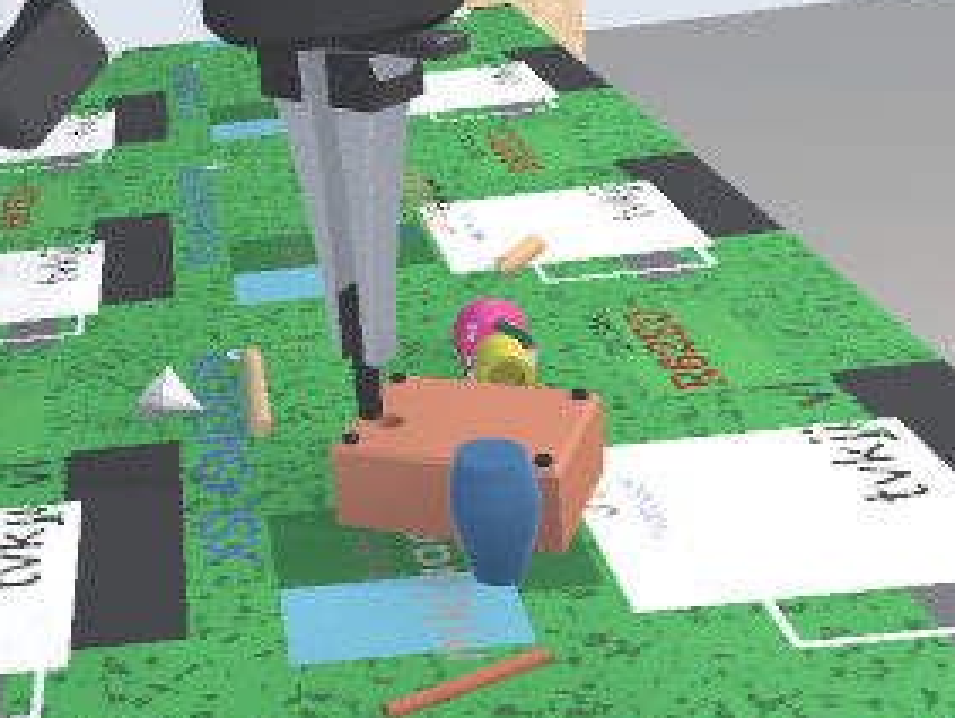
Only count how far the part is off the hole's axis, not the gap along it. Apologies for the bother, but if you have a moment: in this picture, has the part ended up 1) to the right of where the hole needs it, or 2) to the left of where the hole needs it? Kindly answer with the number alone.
2
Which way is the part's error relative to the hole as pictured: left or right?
Left
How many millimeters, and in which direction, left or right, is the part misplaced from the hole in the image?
5.7 mm, left
